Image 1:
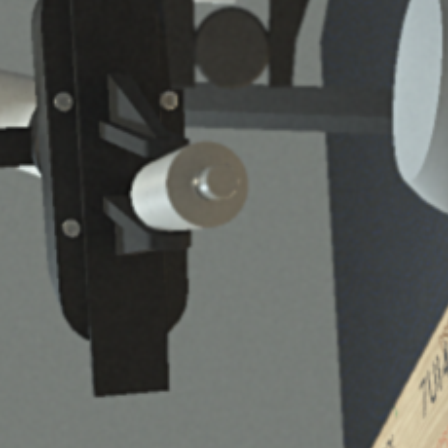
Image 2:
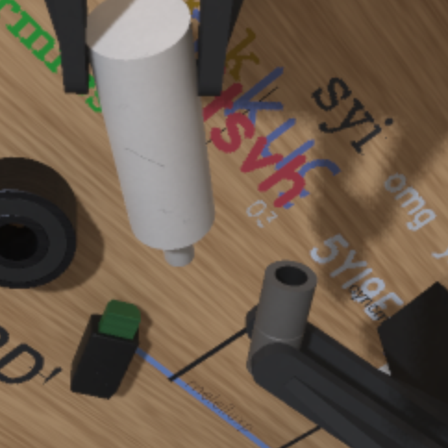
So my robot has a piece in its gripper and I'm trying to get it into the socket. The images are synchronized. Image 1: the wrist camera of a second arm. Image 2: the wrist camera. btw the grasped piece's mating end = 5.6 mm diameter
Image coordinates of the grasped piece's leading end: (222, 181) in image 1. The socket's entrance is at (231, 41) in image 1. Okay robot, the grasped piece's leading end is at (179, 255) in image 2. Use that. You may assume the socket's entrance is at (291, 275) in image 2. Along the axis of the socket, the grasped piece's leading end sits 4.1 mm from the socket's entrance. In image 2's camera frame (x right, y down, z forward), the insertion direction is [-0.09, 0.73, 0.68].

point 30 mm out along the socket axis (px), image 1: (231, 35)

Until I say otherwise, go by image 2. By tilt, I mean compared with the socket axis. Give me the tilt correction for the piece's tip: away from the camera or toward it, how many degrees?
Toward the camera, 17.2°

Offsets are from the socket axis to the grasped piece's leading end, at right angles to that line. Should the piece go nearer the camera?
No
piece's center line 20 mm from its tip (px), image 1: (195, 187)
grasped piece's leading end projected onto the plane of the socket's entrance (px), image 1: (222, 185)

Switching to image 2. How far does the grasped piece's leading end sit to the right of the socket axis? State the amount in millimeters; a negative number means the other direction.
-21.1

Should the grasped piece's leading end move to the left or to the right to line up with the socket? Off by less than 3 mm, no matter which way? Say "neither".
right
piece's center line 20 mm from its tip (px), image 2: (165, 177)

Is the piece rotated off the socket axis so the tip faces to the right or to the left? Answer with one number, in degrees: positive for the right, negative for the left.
10.1

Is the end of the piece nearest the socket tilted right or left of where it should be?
right
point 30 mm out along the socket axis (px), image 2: (324, 130)
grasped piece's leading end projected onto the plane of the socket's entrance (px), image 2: (177, 273)

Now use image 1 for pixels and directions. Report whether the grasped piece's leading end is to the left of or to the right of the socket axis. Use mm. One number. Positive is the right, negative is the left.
-1.6

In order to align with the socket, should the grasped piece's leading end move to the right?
yes
